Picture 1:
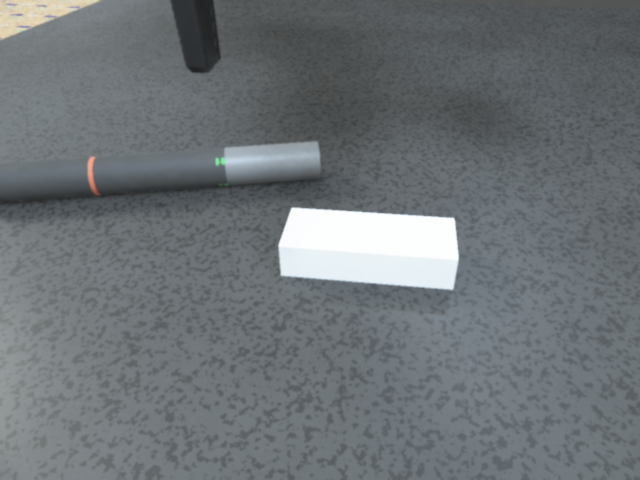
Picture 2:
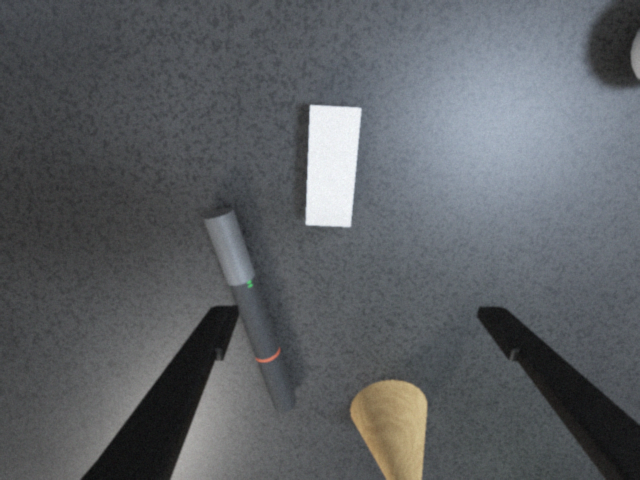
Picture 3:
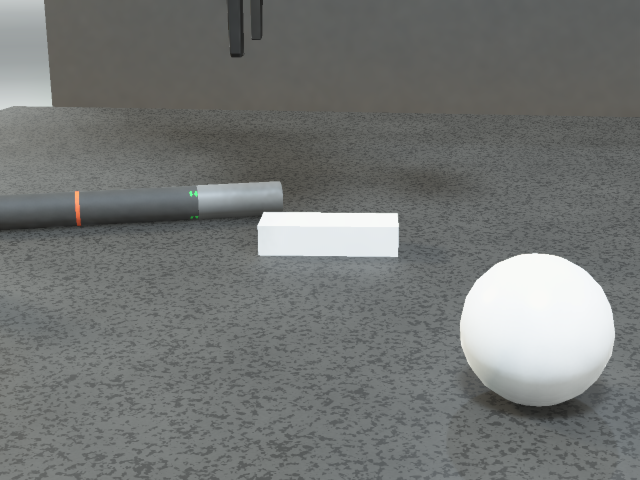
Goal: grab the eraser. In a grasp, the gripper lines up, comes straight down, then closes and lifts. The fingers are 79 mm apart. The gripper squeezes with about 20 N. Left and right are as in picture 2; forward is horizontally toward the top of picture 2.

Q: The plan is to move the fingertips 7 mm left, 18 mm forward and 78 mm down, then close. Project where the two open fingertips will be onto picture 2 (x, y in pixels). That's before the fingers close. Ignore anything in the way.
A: (253, 193) and (404, 195)

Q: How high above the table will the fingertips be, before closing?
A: 6 mm

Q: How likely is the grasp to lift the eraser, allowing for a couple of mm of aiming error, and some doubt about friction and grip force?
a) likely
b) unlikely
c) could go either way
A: a
